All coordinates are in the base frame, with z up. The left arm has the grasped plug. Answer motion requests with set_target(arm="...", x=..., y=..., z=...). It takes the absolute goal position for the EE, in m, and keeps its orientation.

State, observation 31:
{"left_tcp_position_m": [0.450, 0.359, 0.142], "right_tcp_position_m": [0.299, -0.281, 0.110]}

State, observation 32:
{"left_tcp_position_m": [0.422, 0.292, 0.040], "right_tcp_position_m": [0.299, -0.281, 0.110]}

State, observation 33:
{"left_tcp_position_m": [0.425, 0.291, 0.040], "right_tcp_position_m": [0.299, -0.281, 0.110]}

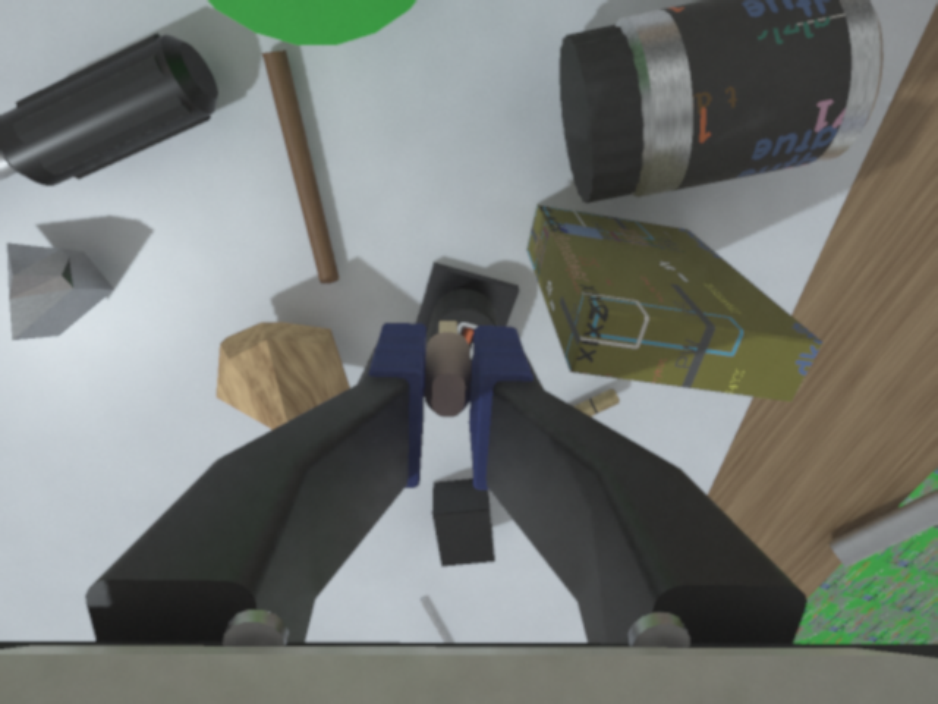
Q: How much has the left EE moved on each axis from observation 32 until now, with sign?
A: [0.003, -0.001, 0.000]
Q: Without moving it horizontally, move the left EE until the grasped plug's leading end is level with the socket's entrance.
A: set_target(arm="left", x=0.425, y=0.291, z=0.008)
